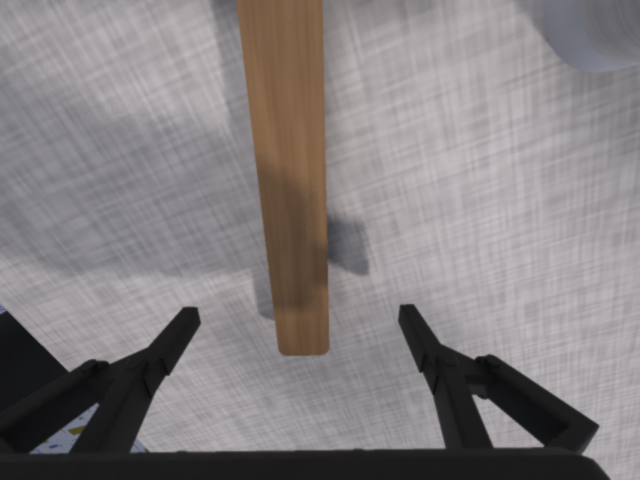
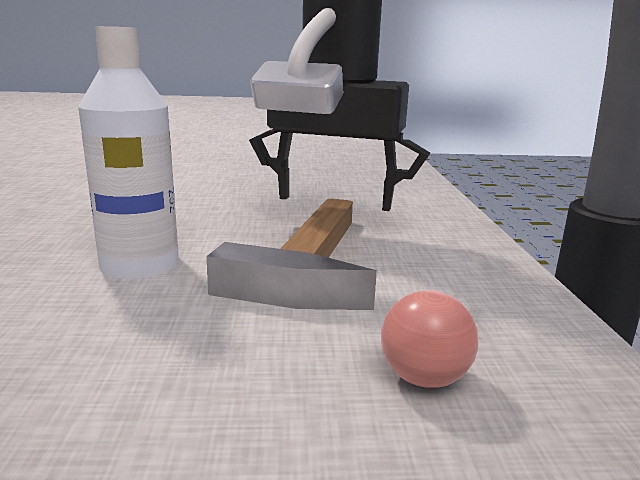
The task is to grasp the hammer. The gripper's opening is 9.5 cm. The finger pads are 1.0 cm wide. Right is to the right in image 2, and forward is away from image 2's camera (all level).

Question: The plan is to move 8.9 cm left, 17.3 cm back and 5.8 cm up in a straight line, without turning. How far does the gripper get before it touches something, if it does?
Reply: About 11.3 cm
